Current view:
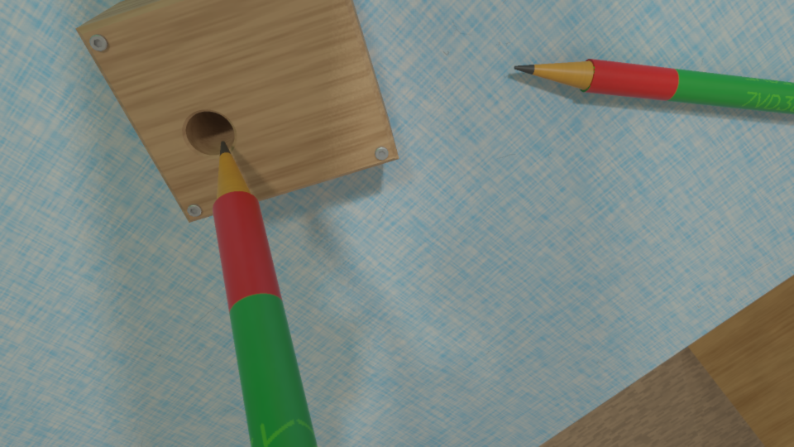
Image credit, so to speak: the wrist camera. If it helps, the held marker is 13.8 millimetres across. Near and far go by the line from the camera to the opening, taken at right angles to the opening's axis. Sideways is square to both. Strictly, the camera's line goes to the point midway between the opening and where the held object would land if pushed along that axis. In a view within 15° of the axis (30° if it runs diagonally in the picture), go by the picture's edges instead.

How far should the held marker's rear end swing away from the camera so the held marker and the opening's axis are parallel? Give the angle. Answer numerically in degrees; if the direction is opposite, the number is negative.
-7.7

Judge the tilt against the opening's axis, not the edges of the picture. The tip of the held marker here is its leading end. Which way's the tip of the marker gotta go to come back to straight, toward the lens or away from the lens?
Away

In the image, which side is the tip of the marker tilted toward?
Left

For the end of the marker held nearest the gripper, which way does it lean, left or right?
right

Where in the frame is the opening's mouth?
(209, 134)

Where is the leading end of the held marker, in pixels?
(223, 142)

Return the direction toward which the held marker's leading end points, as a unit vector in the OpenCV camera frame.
[-0.32, -0.72, 0.62]

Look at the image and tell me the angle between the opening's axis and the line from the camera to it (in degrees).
25.4

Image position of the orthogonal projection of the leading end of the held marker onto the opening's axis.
(207, 140)

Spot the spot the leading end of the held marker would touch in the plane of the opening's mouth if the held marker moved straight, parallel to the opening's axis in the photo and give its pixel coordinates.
(225, 136)
